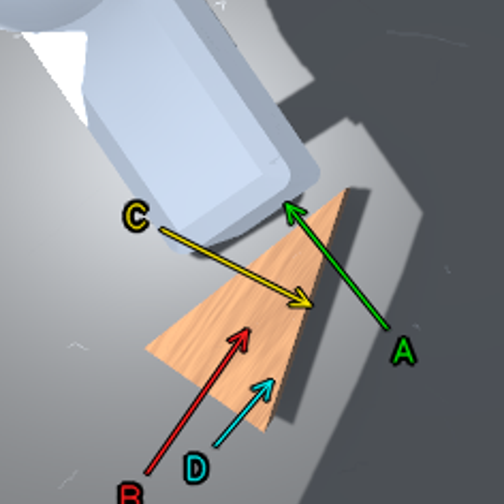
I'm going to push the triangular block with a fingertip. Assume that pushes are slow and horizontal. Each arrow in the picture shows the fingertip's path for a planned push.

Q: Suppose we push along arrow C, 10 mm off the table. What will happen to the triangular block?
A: It slides, and turns clockwise by about 30° (seen from above).

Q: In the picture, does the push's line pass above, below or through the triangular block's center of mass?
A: Above it

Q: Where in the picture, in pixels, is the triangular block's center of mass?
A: (257, 317)

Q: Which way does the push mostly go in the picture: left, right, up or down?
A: right
